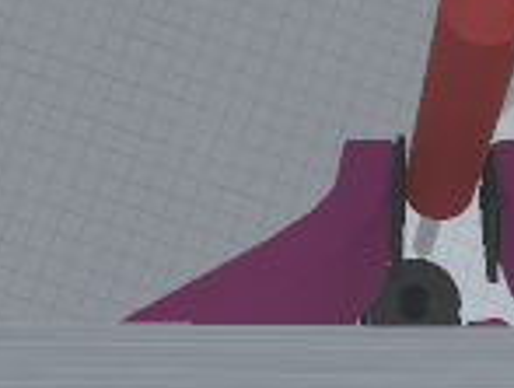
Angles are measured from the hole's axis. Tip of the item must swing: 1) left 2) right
2

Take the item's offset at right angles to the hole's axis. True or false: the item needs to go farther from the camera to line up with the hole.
True

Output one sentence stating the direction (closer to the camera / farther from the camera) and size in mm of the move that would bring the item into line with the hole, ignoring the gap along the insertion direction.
Move it 1.5 mm farther from the camera.
